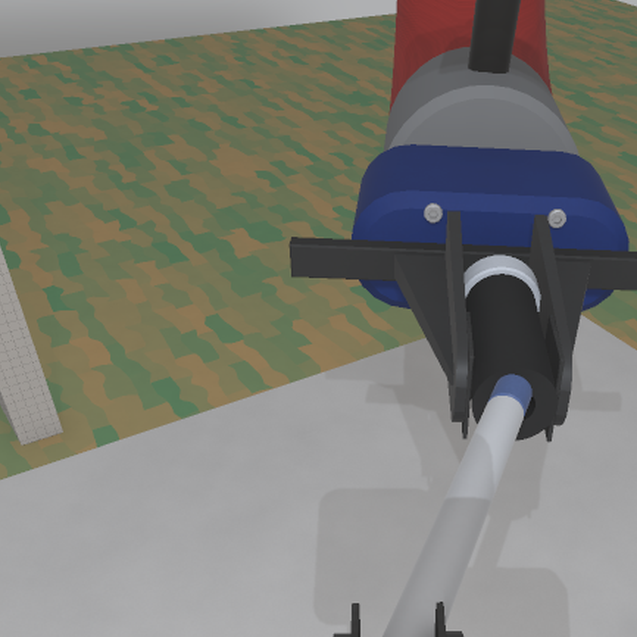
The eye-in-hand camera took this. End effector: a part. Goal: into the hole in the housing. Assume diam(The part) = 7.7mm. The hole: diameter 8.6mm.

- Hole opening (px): (514, 405)
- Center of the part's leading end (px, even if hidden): (514, 388)
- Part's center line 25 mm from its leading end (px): (485, 457)
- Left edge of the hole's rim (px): (494, 409)
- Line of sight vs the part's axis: 32.4°
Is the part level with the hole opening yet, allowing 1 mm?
Yes
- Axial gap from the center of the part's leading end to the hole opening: 1.0 mm
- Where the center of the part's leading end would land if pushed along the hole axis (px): (514, 386)
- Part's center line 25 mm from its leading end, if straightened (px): (526, 462)
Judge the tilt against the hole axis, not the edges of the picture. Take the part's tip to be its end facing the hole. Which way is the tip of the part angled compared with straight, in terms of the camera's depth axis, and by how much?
Away from the camera, 4.0°
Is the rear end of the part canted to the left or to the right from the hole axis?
Left
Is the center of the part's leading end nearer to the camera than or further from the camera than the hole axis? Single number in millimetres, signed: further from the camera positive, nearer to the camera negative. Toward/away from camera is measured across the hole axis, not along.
-4.8
